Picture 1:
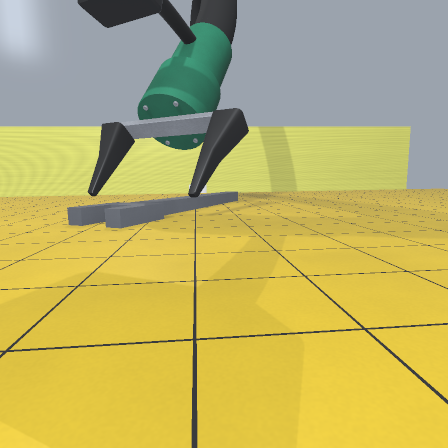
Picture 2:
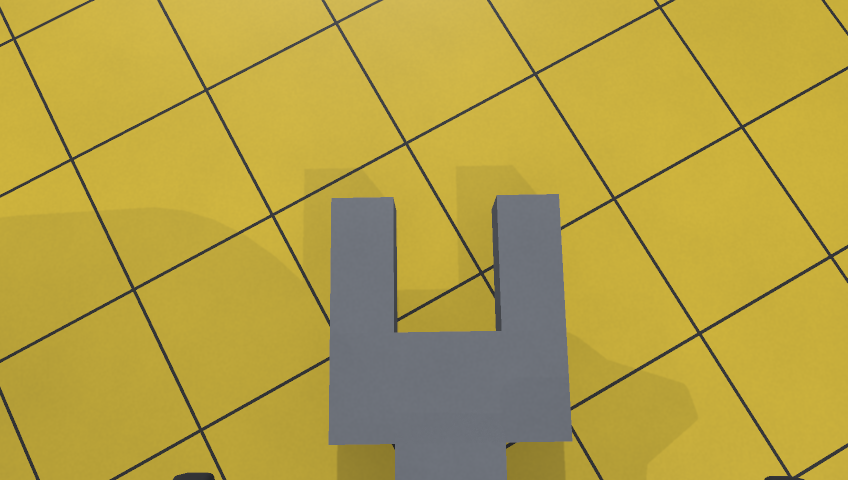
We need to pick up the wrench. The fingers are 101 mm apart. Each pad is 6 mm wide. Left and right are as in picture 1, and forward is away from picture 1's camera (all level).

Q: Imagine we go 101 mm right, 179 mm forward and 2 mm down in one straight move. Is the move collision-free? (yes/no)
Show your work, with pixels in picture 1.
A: Path of the gripper's tip: (137, 195) to (243, 189)
Height above the table: 19 mm to 16 mm
Nothing is in the way.
Answer: yes
